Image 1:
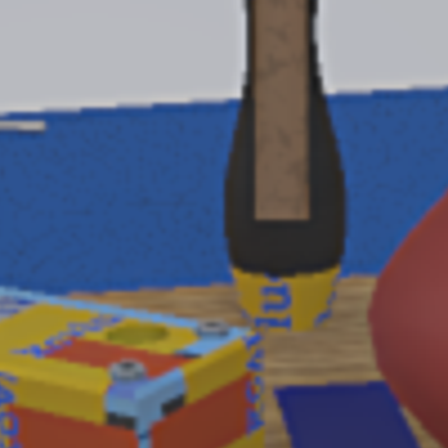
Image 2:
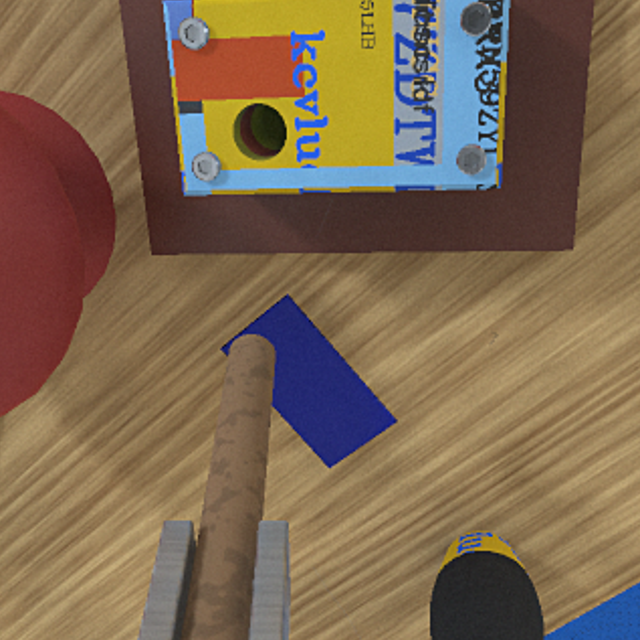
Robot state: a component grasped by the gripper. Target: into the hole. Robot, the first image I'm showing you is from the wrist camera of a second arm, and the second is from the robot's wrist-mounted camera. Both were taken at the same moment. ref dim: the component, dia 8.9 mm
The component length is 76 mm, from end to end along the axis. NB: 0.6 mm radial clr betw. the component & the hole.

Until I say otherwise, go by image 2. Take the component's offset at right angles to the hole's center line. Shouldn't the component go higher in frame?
Yes

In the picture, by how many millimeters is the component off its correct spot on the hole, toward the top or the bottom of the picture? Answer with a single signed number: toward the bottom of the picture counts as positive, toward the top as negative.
+39.4 mm

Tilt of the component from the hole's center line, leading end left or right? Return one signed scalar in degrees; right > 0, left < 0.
-7

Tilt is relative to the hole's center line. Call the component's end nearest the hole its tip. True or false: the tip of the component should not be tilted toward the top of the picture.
True

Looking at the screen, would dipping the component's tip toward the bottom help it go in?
Yes
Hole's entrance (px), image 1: [137, 334]
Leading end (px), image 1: [282, 219]
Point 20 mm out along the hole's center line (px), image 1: [132, 210]
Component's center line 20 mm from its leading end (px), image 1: [280, 100]
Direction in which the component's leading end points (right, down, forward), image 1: [0.02, 1.00, 0.09]
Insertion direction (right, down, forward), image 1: [0.05, 0.95, 0.32]
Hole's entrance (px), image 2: [259, 132]
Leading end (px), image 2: [252, 354]
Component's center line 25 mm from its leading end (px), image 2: [242, 436]
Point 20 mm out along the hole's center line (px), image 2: [234, 146]
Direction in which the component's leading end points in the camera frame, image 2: [0.00, -0.57, 0.82]
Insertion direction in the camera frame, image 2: [0.13, -0.39, 0.91]
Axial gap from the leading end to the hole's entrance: 9.6 mm
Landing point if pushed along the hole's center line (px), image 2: [262, 337]
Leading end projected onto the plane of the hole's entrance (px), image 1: [283, 273]
